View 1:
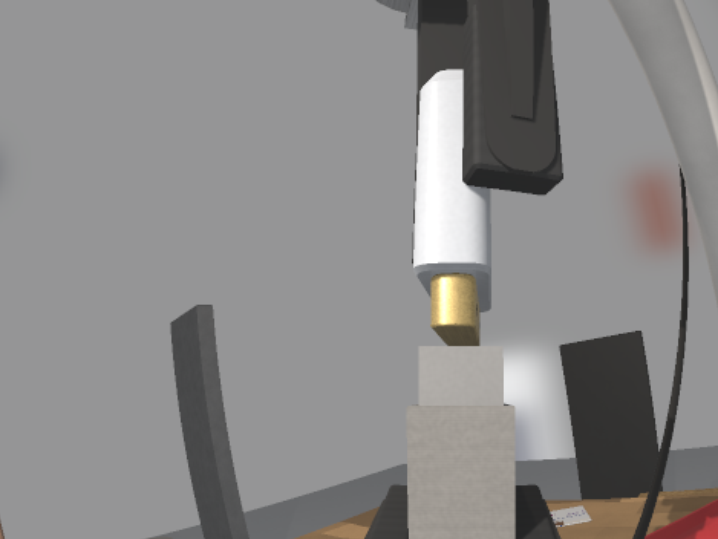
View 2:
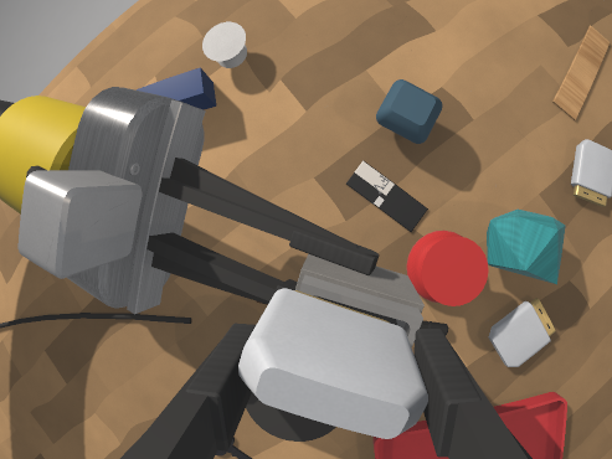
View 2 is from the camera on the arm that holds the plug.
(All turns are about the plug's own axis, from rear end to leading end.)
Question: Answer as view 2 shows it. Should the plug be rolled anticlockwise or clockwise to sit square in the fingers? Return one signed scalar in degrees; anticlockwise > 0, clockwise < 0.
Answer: 18.5
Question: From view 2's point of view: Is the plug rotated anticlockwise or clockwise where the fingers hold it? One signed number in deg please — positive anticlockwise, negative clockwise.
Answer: -18.5
